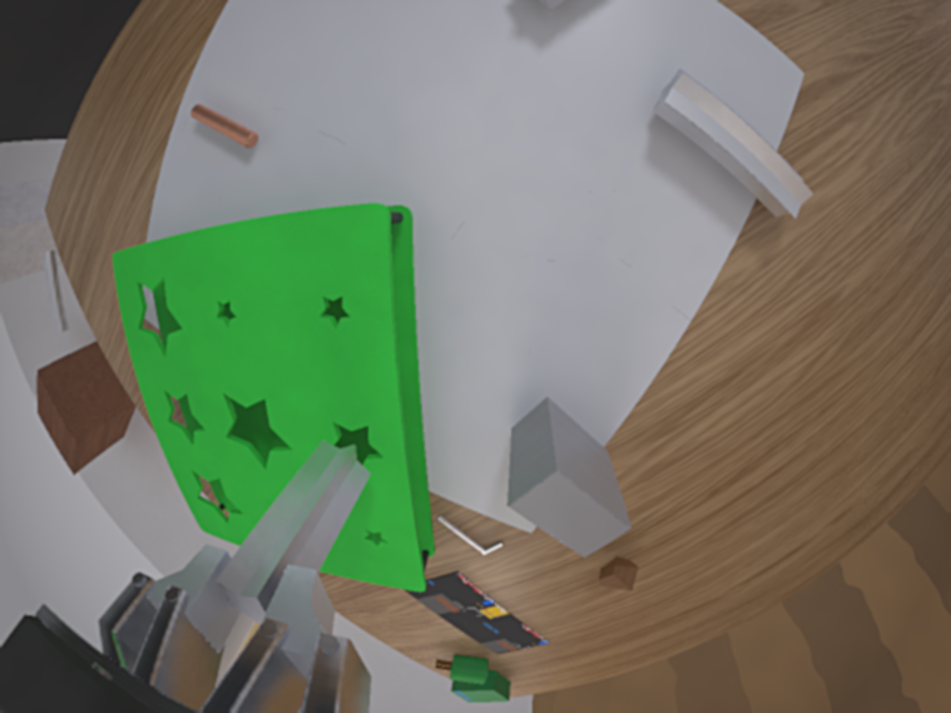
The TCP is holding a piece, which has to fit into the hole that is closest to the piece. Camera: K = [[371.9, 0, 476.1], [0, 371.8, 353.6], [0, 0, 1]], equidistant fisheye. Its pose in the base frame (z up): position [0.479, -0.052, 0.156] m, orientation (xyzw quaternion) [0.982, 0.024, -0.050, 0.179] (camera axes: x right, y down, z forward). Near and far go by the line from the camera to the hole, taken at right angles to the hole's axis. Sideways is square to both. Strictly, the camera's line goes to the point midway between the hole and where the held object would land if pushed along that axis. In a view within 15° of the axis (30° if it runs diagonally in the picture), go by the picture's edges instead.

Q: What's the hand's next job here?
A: It's lined up and straight, so push it straight in.
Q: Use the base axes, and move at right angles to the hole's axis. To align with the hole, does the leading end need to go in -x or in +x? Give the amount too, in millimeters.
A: +x, 0.1 mm
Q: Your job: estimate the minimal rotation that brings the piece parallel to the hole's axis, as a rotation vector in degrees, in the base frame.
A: [0, 0, 0]
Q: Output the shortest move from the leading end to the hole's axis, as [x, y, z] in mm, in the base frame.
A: [0.1, 0.2, 0.0]
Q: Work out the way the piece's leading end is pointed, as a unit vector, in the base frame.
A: [0.00, 0.00, -1.00]
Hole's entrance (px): (354,446)
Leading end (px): (343,462)
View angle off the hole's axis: 43°
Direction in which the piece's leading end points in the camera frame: [0.11, -0.35, 0.93]
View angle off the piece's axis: 46°
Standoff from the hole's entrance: 12.1 mm
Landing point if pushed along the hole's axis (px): (354,446)
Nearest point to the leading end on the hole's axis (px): (343,462)
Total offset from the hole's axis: 0.3 mm
